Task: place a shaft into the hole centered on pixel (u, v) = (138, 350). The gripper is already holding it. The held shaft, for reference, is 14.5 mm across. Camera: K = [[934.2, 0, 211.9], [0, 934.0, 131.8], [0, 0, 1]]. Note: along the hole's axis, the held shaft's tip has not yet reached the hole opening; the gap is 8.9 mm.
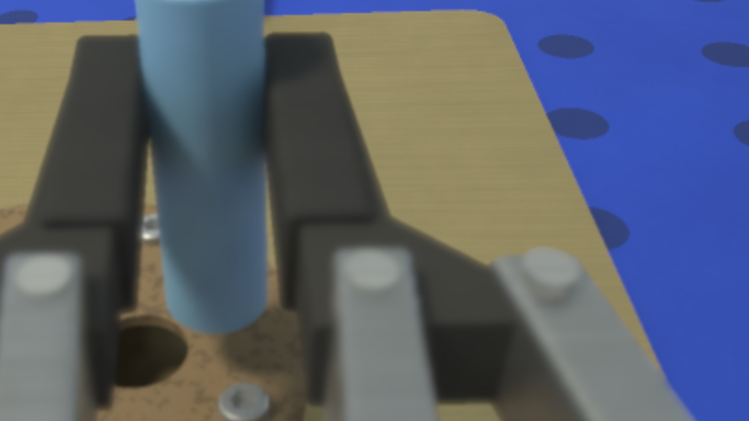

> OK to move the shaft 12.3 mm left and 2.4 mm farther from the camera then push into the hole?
No. Tilt the shaft's rear end 4° farther from the camera, pivoting on its bottom. Then make that move, and slide it straight in.
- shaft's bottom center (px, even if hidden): [217, 305]
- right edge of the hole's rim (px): [188, 343]
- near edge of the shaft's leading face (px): [221, 332]
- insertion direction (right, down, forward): [0.07, 0.85, 0.52]
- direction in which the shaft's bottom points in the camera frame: [0.04, 0.82, 0.57]
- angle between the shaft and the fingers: 90°
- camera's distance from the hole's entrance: 14.4 cm
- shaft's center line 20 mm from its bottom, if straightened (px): [207, 191]
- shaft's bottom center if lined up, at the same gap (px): [131, 305]
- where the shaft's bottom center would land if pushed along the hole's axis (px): [221, 350]
